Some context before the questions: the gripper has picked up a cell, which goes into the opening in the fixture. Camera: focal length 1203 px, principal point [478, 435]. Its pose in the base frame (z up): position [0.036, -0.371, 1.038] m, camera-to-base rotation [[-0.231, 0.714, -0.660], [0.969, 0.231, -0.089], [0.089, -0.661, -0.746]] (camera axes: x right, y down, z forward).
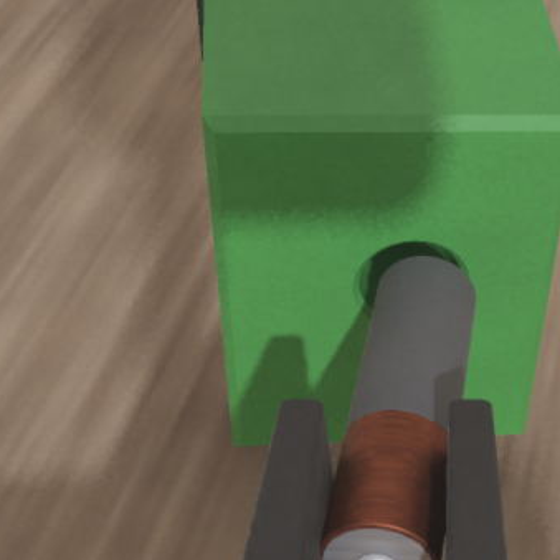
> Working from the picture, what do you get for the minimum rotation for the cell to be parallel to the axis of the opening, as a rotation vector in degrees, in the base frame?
[-1, 3, 13]

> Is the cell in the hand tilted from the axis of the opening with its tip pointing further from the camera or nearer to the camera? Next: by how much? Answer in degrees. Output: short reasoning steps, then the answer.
If it were straight, the cell would be seen about 43° from end-on
It's seen about 39° from end-on
Its tail end leans 43 - 39 = 4° nearer to the camera, so its tip points further from the camera
Final answer: 4° further

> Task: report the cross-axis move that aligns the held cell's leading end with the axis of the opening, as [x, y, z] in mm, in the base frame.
[0.8, -2.0, 0.2]

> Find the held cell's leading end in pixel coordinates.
[427, 294]

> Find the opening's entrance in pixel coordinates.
[411, 286]

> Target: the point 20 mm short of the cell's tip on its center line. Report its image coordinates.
[410, 388]

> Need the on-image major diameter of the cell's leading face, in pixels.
99

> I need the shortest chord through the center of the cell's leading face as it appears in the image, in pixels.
77

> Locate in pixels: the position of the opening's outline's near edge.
[405, 246]

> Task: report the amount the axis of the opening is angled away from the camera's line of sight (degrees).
42

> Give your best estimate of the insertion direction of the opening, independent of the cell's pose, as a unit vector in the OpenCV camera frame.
[-0.14, -0.75, 0.65]

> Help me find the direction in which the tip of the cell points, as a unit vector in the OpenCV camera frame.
[0.08, -0.71, 0.70]

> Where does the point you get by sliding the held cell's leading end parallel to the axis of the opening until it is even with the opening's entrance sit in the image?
[426, 287]
